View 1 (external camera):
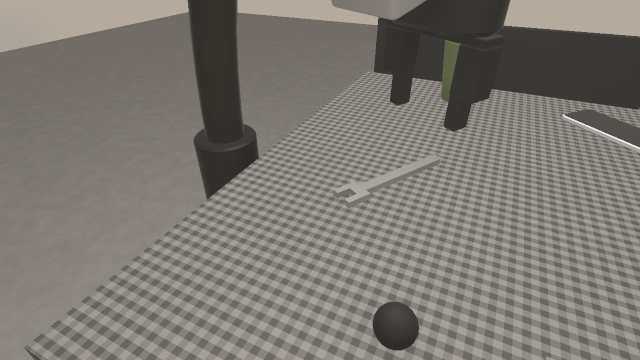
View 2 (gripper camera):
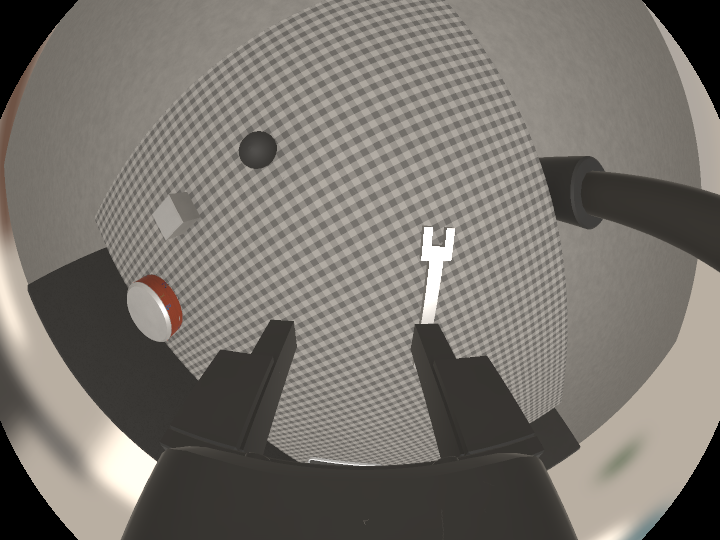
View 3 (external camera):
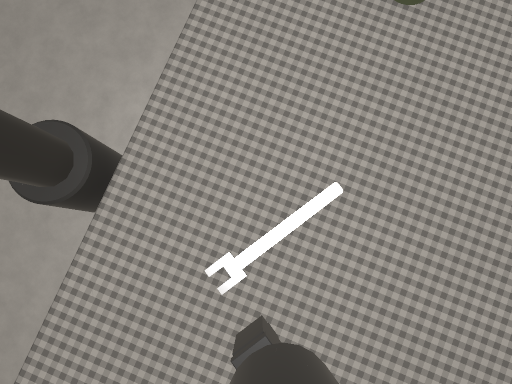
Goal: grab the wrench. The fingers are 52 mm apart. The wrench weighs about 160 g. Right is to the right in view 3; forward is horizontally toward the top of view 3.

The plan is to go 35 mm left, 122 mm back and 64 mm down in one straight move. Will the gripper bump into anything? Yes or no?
No
